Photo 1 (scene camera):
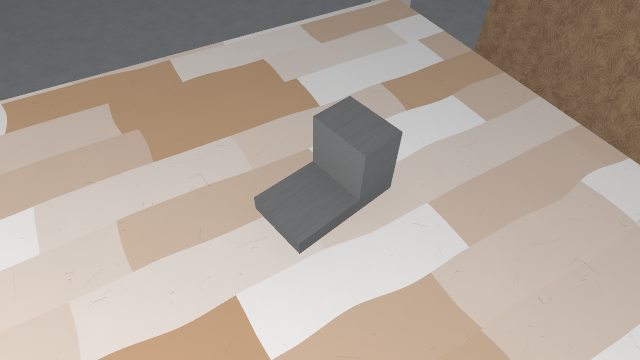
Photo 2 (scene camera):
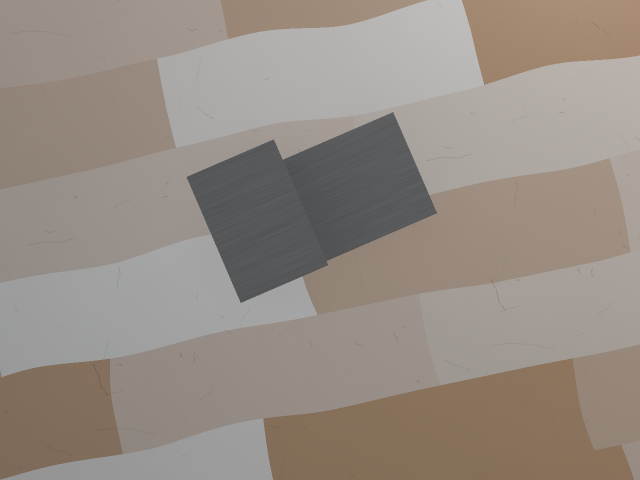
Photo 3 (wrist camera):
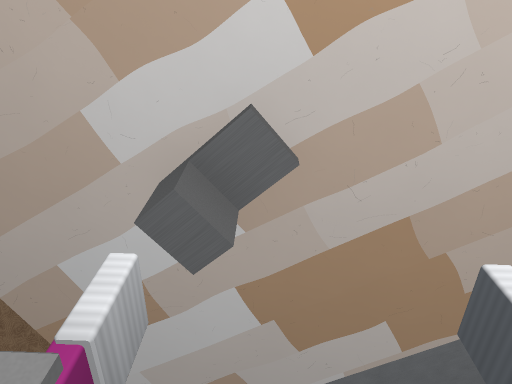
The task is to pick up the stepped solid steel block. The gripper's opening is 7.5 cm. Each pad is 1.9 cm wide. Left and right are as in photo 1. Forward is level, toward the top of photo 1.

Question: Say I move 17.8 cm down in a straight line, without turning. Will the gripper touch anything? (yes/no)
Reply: no
